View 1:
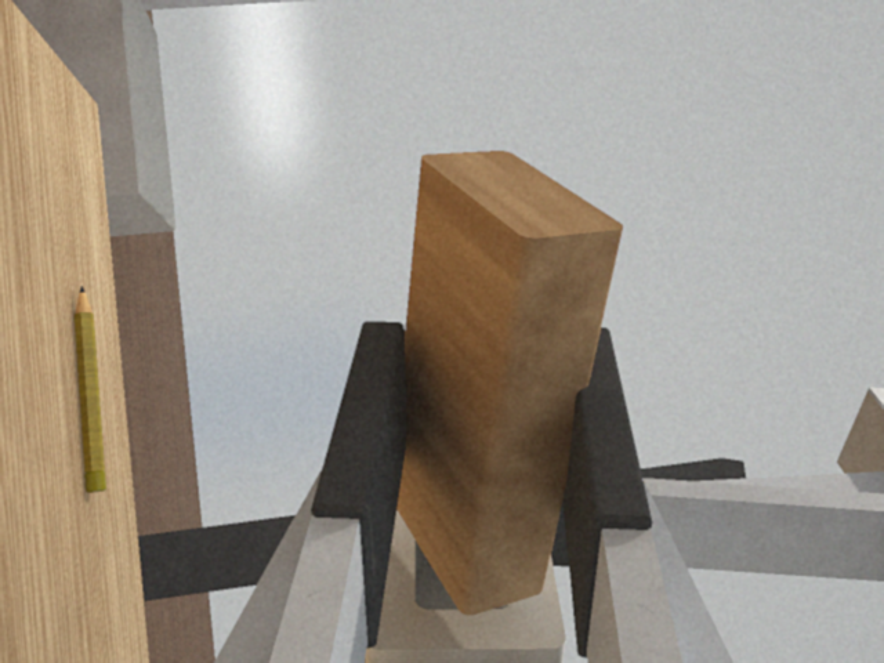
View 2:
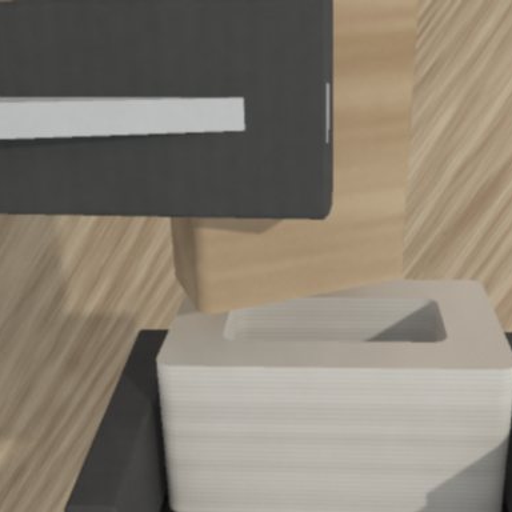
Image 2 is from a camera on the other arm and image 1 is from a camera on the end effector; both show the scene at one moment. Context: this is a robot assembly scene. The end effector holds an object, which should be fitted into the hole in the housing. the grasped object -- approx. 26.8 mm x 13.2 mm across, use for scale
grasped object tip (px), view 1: (462, 539)
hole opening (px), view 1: (459, 540)
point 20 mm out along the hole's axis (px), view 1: (463, 439)
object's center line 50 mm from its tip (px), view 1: (509, 228)
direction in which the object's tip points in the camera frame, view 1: [-0.10, 0.87, 0.49]
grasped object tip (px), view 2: (287, 274)
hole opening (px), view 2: (334, 318)
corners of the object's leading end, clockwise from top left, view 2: (172, 271), (359, 239), (406, 277), (200, 316)
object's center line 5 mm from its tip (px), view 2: (287, 238)
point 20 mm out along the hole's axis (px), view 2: (335, 165)
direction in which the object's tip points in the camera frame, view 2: [0.02, 0.88, 0.48]
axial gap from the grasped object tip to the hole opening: 6.0 mm
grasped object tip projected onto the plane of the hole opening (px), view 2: (288, 317)
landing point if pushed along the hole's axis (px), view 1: (460, 568)
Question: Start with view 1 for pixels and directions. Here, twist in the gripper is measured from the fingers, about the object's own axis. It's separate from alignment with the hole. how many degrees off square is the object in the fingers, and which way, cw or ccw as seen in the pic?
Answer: 29° ccw
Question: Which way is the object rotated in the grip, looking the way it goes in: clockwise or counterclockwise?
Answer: counterclockwise
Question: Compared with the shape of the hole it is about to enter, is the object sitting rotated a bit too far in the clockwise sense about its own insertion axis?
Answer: No
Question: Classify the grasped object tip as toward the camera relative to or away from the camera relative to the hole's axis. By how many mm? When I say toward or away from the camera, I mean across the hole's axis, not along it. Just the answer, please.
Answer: toward, 5.9 mm
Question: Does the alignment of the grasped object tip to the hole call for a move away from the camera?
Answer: yes
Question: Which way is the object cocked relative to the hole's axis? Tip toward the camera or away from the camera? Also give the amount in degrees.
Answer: toward, 1°
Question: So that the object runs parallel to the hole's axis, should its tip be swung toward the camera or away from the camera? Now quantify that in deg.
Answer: away, 1°
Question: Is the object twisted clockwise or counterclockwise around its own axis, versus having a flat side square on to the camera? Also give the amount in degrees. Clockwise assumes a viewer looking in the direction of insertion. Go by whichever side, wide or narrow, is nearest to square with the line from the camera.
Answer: counterclockwise, 33°
